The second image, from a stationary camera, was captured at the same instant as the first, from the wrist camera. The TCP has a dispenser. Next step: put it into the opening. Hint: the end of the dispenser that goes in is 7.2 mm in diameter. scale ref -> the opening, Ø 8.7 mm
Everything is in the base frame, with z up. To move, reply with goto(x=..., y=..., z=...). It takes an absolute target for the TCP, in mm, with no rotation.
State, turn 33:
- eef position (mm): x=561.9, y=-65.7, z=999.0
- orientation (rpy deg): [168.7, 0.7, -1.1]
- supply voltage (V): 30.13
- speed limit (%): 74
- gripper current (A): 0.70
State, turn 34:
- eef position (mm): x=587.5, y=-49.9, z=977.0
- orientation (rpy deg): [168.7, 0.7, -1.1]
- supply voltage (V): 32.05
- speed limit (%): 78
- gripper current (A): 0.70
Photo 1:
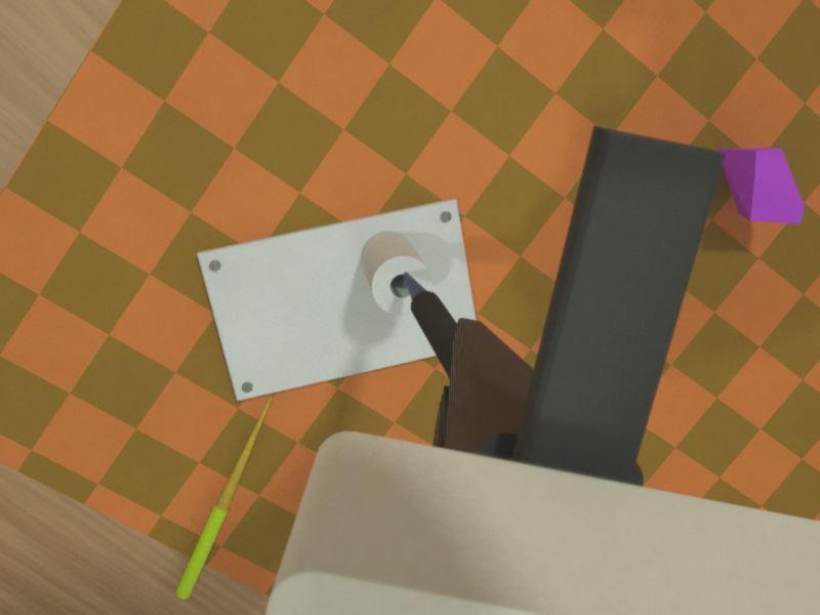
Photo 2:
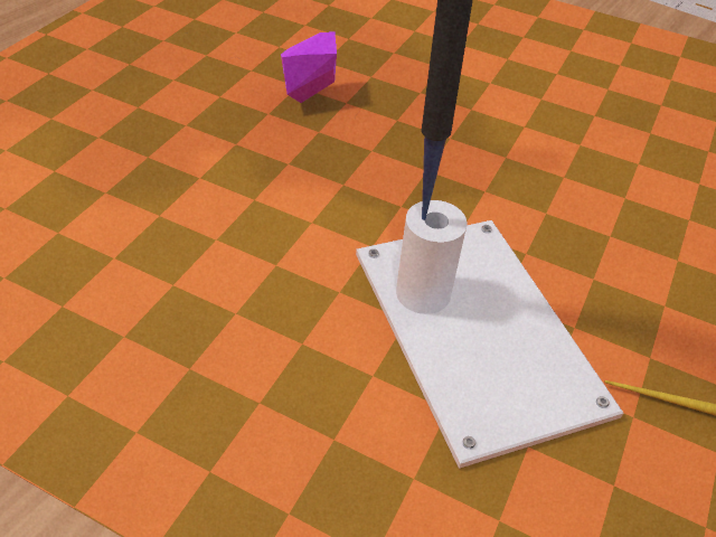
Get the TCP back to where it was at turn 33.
goto(x=561.9, y=-65.7, z=999.0)

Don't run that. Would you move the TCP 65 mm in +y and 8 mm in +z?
goto(x=587.5, y=15.1, z=985.0)
